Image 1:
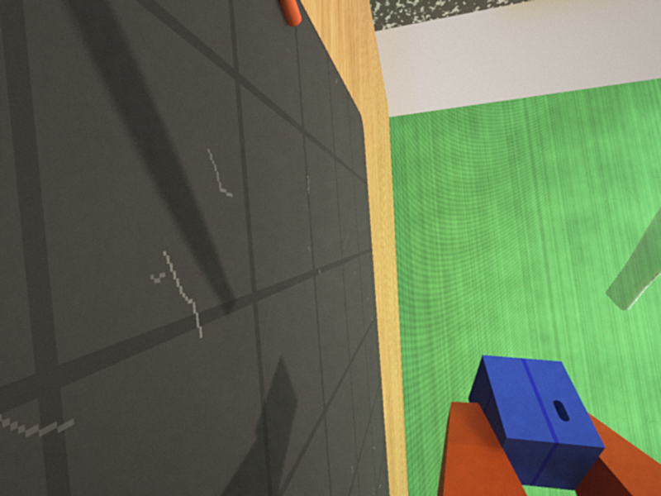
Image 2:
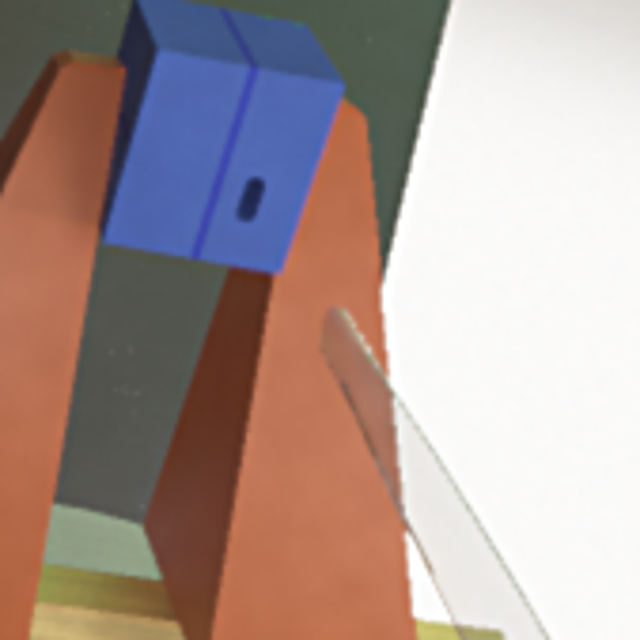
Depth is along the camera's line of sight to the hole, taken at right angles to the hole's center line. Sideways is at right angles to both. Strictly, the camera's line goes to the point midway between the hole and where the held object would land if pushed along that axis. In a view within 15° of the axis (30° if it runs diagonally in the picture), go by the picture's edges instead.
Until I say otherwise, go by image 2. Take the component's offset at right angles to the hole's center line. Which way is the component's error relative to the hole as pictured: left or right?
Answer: Right
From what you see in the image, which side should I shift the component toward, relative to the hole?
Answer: The left
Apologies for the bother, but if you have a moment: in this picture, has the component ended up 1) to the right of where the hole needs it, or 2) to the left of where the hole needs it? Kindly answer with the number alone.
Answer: 1
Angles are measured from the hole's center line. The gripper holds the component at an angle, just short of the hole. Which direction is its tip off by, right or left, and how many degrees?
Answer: Left, 2 degrees
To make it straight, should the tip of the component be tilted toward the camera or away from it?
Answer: The tip should be tilted 6° away from the camera.
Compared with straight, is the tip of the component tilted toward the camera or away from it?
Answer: The tip is tilted 6° toward the camera.
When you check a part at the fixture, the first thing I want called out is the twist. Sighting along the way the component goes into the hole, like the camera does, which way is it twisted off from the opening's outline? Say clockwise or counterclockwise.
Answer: counterclockwise
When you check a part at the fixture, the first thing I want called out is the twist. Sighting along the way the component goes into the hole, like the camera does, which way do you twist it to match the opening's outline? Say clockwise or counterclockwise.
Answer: clockwise
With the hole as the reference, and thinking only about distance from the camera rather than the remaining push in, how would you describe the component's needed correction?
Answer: Further from the camera
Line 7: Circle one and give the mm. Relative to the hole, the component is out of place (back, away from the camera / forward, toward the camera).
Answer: Forward, toward the camera, 1 mm
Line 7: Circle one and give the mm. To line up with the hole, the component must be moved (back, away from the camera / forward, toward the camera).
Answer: Back, away from the camera, 1 mm
